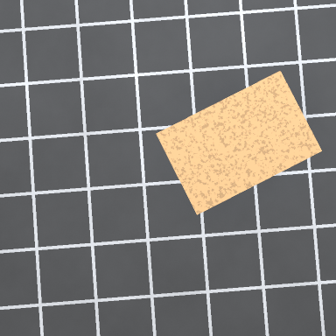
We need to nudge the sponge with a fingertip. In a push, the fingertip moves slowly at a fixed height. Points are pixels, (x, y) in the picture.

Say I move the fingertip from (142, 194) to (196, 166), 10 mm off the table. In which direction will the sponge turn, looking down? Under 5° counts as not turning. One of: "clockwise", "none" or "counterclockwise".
none
